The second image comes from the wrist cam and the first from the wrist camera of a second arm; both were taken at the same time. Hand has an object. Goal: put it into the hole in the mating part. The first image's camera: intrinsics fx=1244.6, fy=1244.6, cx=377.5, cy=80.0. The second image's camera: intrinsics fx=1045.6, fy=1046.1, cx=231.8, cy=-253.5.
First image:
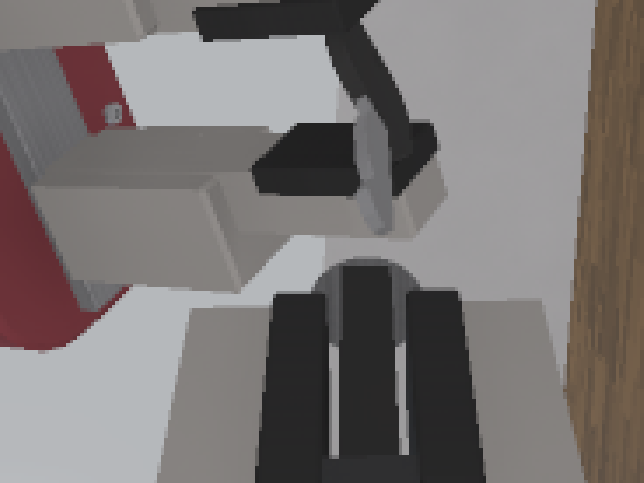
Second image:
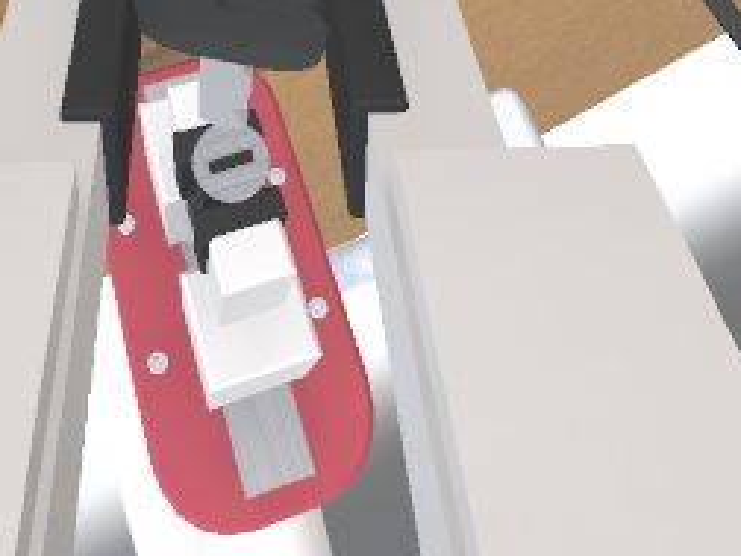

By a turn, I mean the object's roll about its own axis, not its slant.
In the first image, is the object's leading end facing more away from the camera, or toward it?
toward

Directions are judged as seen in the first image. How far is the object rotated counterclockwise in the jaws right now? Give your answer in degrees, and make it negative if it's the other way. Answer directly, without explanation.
12
